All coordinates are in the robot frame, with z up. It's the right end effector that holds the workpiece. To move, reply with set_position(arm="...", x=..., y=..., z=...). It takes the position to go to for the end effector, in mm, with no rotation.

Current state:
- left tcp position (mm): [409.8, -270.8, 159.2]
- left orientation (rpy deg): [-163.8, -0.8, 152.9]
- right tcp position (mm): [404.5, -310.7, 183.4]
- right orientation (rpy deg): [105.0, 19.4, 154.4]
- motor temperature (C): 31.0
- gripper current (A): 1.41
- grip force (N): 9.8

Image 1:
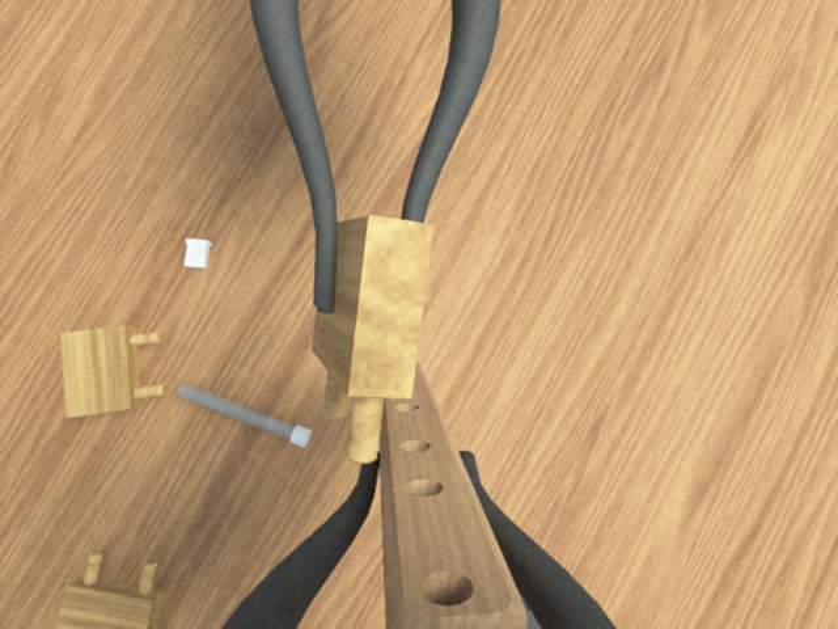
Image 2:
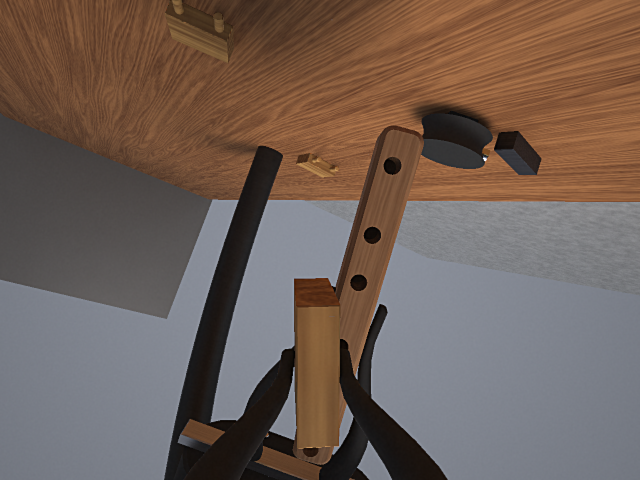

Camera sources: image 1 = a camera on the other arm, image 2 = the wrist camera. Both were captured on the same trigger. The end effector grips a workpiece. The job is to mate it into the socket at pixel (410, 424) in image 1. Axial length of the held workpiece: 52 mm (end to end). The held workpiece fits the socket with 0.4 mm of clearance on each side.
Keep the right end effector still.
set_position(arm="right", x=404.5, y=-310.7, z=183.4)
